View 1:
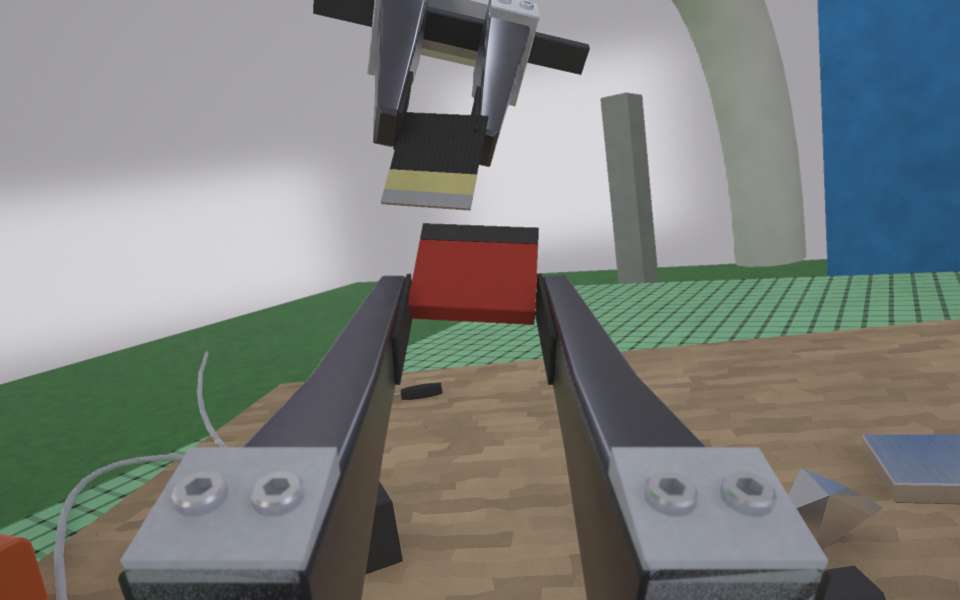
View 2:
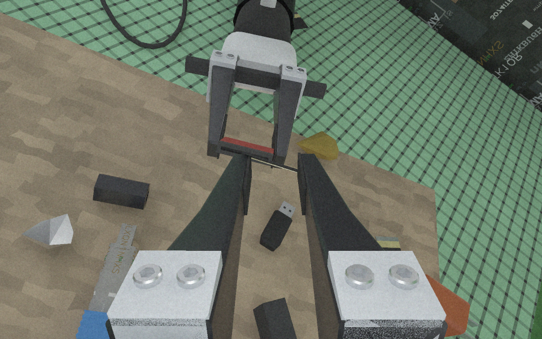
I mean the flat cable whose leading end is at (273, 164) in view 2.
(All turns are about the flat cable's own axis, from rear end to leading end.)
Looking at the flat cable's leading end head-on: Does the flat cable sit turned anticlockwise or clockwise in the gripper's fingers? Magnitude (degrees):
18° anticlockwise
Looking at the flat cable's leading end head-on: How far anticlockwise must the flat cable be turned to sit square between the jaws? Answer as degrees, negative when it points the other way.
-18
